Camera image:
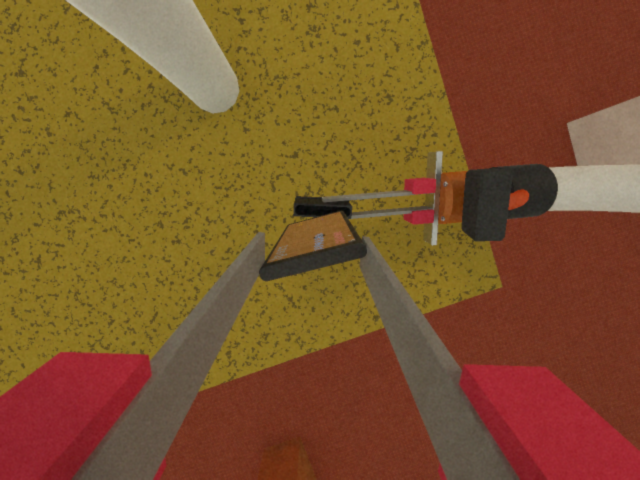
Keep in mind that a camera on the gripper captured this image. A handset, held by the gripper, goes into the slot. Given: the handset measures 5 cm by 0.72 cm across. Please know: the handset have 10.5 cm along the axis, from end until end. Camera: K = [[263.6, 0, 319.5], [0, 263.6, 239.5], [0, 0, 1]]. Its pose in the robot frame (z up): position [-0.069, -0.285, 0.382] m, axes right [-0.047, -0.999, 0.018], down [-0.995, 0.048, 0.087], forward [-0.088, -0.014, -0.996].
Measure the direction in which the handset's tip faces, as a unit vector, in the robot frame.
[0.16, -0.02, -0.99]

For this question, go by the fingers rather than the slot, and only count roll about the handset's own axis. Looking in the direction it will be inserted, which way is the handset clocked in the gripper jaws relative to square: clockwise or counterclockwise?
Counterclockwise

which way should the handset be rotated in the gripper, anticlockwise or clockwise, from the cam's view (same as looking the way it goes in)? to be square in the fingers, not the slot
clockwise

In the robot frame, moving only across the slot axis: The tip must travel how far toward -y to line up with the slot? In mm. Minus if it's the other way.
6.7

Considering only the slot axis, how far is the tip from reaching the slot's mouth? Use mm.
Hard to tell from nearly end-on: about 9 to 35 mm. A side view would help.

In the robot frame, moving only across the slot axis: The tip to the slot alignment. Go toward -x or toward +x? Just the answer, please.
+x

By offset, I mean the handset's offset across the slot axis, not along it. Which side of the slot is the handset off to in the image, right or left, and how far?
Left, 6.6 mm

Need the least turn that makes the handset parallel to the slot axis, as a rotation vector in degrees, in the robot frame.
[0, -2, 0]

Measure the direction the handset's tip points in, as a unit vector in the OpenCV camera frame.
[0.00, -0.24, 0.97]

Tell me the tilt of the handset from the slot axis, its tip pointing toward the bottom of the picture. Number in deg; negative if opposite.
2

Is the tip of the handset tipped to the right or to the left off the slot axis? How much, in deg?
Right, 1°

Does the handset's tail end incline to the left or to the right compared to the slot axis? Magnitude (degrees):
Left, 1°

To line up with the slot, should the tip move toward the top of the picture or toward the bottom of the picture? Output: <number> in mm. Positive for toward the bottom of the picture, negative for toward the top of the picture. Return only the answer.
-3.6

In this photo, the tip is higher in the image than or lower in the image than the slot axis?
Lower

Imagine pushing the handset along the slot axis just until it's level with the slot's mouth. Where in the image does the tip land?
(315, 214)

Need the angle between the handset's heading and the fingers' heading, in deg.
2°

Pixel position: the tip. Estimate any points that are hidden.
(315, 221)

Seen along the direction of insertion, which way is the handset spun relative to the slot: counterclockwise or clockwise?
It's spun counterclockwise.

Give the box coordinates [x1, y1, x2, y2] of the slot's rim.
[295, 205, 350, 217]

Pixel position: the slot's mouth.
(322, 211)
